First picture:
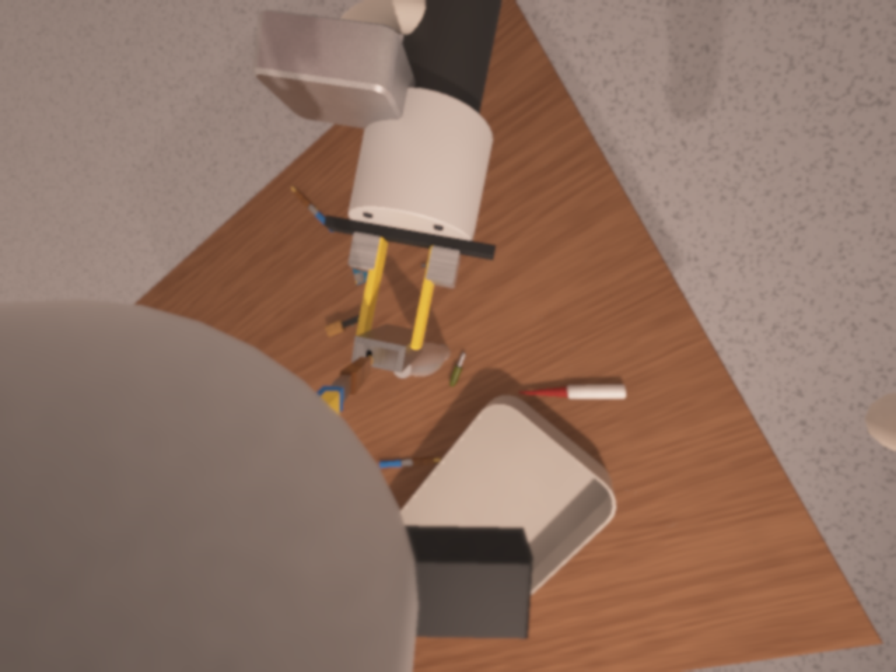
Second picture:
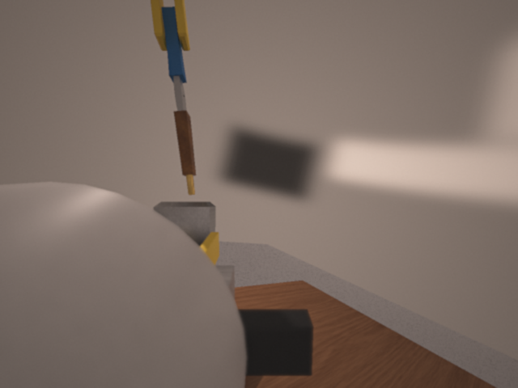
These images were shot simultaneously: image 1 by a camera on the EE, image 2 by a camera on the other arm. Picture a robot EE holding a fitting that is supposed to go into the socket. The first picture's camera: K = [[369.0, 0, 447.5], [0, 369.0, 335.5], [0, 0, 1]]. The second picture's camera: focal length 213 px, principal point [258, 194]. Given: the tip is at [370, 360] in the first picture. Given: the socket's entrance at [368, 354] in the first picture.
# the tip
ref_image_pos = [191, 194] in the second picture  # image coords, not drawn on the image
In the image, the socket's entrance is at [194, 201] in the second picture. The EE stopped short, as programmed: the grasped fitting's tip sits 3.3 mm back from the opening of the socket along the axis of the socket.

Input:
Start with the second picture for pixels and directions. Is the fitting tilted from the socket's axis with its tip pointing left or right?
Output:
right

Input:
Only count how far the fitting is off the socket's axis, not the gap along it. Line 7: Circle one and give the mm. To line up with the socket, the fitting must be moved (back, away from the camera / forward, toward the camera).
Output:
Forward, toward the camera, 2.2 mm

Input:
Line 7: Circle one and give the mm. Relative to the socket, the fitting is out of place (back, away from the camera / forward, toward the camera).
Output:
Back, away from the camera, 2.2 mm

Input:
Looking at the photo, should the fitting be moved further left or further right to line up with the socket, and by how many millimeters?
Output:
Further right, 1.4 mm

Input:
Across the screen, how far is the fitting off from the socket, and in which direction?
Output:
1.4 mm to the left

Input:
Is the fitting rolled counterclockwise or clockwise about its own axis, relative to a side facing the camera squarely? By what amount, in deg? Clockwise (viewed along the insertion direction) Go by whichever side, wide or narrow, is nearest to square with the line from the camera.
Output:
Unclear from this view: probably between 48 degrees clockwise and 1 degree counterclockwise. A closer look or another angle would help.

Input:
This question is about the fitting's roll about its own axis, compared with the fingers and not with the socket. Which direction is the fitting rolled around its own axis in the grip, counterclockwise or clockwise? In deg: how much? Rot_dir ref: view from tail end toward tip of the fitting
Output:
Can't tell exactly from this view: probably between 10 degrees clockwise and 25 degrees counterclockwise. A closer look or another angle would help.

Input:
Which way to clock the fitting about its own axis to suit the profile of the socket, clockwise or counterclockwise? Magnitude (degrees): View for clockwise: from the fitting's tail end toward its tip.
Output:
Can't tell exactly from this view: somewhere between 23 degrees clockwise and 12 degrees counterclockwise. A closer look or another angle would help.

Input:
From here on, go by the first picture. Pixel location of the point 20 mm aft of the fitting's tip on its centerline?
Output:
[360, 370]

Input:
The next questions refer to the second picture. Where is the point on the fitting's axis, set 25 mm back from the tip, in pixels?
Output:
[185, 143]

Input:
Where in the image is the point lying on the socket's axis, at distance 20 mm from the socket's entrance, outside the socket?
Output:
[195, 160]

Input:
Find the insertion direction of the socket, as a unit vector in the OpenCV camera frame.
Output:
[0.00, 1.00, -0.04]

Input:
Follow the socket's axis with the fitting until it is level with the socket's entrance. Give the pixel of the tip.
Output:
[191, 201]

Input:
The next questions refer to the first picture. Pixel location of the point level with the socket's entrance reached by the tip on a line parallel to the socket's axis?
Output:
[372, 358]

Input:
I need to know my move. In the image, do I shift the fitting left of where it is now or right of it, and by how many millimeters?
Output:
Left of it, 1.7 mm

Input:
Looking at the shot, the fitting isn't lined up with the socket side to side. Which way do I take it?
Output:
Left
